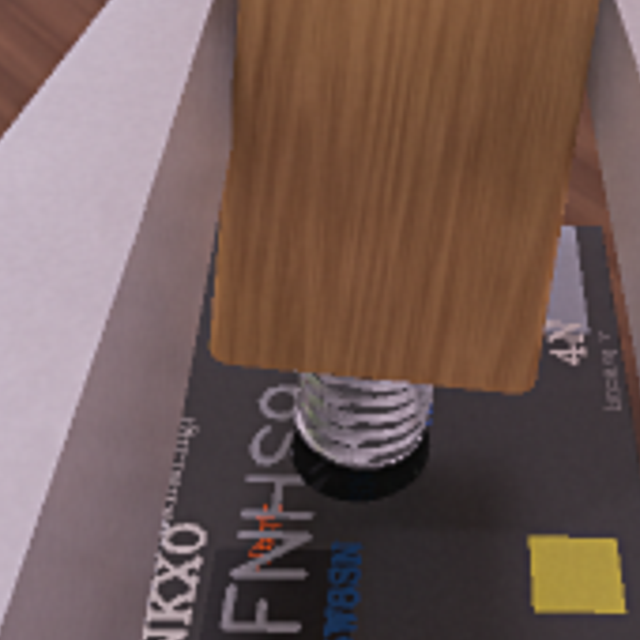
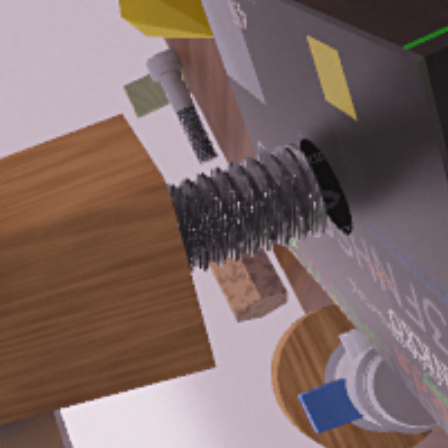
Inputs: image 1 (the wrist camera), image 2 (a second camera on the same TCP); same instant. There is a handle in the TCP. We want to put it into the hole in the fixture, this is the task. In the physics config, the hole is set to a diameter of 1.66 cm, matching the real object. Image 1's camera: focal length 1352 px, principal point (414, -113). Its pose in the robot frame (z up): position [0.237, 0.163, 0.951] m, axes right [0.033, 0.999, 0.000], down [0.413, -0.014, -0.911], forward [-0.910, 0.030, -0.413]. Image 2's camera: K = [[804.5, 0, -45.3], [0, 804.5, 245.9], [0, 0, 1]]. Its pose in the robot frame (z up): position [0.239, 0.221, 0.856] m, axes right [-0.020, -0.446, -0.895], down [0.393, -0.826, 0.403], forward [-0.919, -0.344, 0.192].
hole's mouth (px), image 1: (360, 444)
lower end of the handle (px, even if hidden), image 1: (360, 419)
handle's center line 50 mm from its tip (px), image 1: (405, 61)
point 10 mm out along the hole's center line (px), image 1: (358, 380)
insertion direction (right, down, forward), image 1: [0.00, 0.91, 0.41]
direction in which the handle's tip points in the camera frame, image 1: [-0.11, 0.91, 0.41]
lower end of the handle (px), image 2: (307, 188)
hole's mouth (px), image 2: (325, 186)
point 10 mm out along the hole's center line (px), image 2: (263, 212)
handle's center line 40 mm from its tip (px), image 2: (65, 266)
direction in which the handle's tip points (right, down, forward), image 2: [0.94, -0.31, -0.15]
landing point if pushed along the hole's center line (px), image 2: (320, 182)
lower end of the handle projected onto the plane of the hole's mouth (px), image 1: (360, 433)
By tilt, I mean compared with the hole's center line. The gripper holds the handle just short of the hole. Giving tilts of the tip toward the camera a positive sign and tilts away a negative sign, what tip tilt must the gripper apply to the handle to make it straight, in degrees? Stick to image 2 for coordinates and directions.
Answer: +3°
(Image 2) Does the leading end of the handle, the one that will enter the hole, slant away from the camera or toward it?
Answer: away
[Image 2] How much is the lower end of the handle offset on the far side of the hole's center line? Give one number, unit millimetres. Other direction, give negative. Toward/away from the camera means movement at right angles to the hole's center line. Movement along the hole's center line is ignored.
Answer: 1.5
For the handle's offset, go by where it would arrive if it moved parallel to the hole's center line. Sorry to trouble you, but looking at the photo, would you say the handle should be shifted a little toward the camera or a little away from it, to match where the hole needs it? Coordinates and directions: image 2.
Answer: toward
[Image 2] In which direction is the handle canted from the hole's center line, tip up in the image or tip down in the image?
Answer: down
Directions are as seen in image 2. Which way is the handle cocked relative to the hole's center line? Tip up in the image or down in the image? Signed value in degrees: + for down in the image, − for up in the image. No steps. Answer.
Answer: 6
